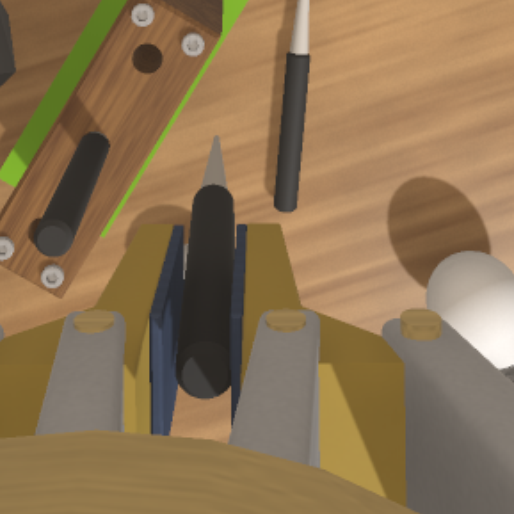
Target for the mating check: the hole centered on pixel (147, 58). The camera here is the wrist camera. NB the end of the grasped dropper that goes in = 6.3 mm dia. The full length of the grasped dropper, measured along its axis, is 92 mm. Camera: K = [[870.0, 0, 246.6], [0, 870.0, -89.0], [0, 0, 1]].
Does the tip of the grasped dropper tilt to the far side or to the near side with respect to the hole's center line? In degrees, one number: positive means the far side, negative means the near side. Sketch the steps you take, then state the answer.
If it were straight, the grasped dropper would be seen about 19° from end-on
It's seen about 19° from end-on
Its rear end leans 19 - 19 = 0°
=> 0

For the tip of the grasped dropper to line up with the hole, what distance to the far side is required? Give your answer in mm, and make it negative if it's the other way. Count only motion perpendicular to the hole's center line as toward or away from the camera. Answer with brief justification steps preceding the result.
Tip at (216, 137), hole at (147, 58)
Gap along the axis ≈ 25.6 mm
Pushed straight in, it lands at (218, 105)
Its miss has a component of 32.1 px to the far side
Scale that way ≈ 3.69 px/mm
Offset = 32.1 / 3.69 = 8.7 mm
=> -8.7
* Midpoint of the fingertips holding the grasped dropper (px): (211, 284)
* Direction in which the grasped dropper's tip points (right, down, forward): [-0.02, -0.08, 1.00]
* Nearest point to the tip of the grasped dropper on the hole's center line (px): (136, 85)
